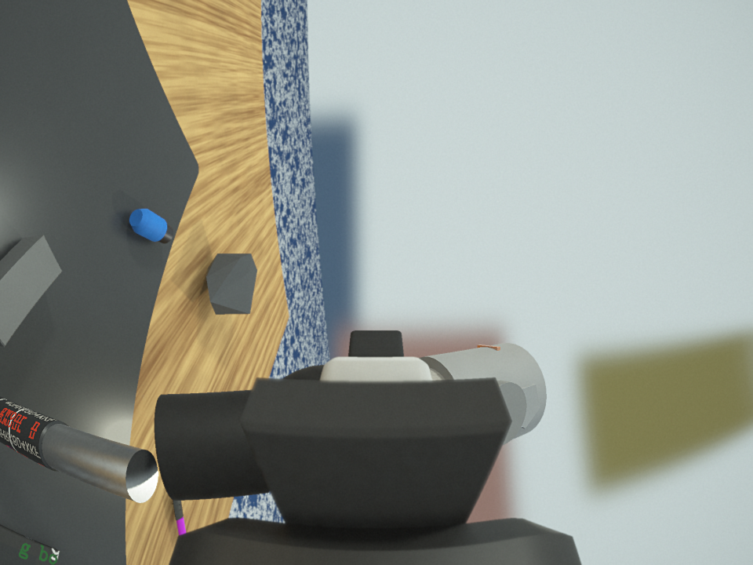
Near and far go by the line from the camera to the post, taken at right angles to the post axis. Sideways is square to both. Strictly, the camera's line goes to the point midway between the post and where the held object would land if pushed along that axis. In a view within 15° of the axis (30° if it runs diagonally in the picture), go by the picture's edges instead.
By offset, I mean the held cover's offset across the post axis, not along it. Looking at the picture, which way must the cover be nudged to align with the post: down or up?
Down
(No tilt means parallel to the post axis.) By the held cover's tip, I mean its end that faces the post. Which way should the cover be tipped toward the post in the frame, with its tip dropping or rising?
rising
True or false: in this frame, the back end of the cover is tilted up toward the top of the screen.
True
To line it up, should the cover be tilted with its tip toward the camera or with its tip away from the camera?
Tilt it 21° with its tip away from the camera.
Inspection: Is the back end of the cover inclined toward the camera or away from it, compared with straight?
The back end is inclined 21° away from the camera.
